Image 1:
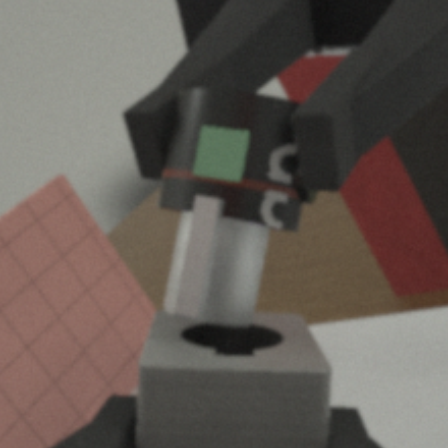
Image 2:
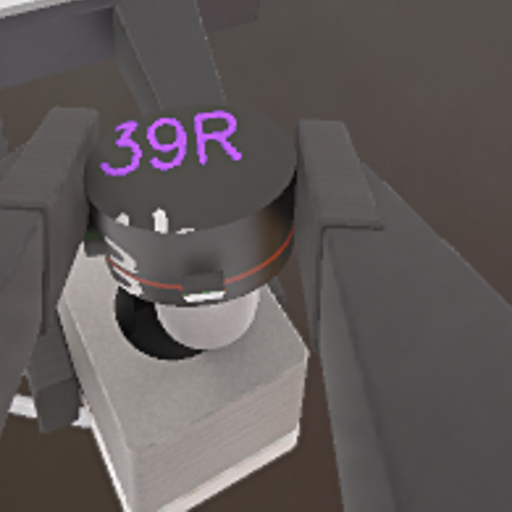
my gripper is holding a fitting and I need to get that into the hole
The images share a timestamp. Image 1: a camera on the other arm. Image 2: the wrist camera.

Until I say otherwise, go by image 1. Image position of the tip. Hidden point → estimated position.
[207, 317]
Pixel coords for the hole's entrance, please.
[232, 335]
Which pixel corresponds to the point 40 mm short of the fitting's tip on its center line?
[244, 122]
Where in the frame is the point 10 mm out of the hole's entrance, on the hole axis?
[234, 285]
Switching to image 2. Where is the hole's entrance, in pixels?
[173, 302]
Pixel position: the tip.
[206, 295]
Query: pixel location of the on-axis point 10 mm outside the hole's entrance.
[172, 266]
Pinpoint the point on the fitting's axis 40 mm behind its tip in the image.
[191, 179]
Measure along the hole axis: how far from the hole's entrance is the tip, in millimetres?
2.6 mm
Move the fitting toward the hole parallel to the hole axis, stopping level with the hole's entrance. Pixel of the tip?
[206, 304]
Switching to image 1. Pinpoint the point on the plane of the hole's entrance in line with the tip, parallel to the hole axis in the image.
[206, 330]
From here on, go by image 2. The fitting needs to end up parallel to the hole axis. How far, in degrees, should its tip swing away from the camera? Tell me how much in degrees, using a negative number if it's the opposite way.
-11
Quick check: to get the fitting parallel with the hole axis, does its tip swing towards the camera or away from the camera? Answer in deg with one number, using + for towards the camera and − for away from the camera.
11
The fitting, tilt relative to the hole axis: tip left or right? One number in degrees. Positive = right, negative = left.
4
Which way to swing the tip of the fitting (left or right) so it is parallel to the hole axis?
Left
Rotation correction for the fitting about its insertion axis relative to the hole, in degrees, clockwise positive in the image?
-22
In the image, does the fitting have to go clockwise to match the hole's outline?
No.
